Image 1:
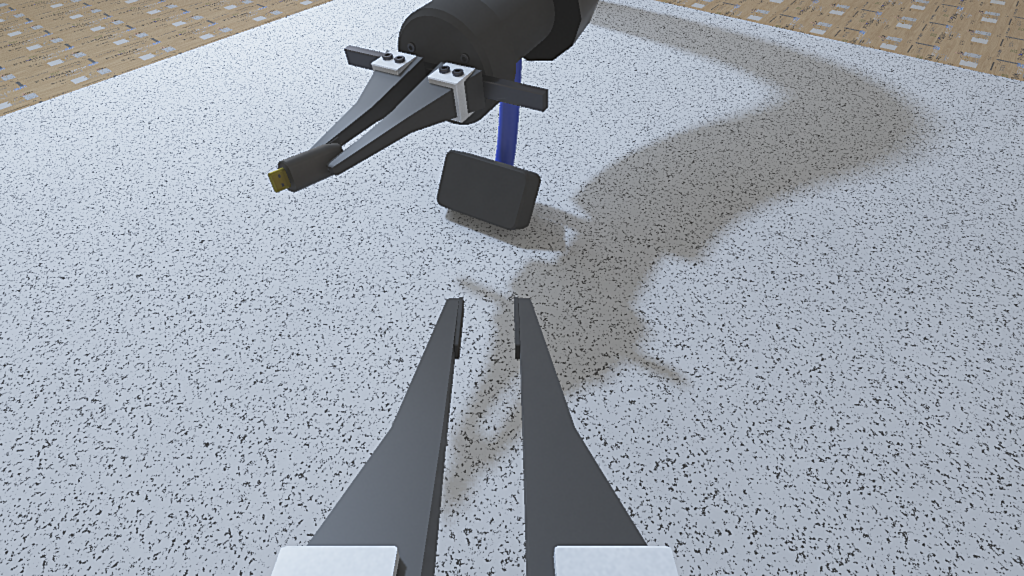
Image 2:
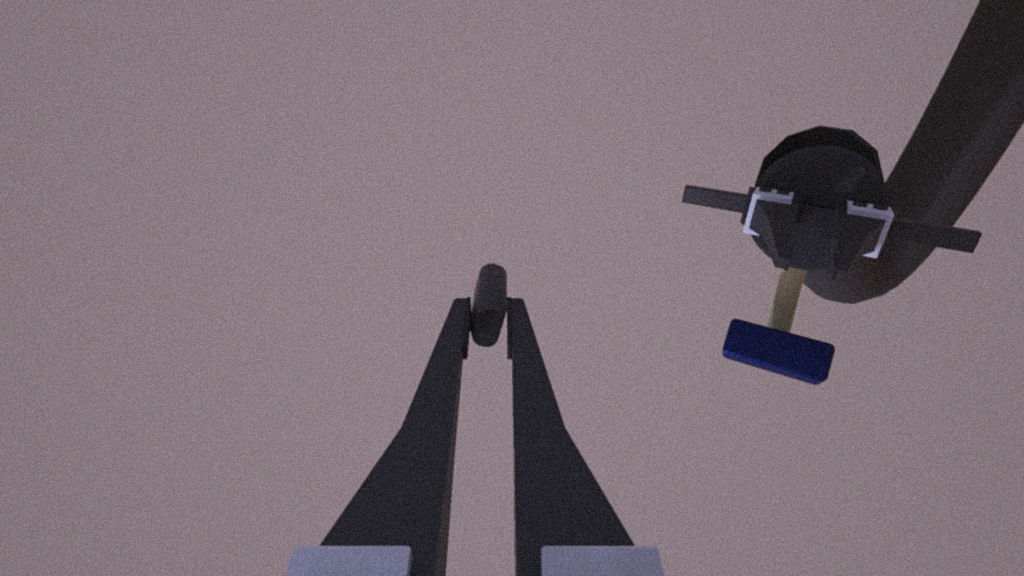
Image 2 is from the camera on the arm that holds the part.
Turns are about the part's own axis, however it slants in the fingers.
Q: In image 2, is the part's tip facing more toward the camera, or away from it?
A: Away

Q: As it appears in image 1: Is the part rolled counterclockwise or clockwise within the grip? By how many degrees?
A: 15° counterclockwise

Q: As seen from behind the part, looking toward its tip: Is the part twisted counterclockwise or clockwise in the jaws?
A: Clockwise

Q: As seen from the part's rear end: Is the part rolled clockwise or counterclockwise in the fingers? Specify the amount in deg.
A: 15° clockwise
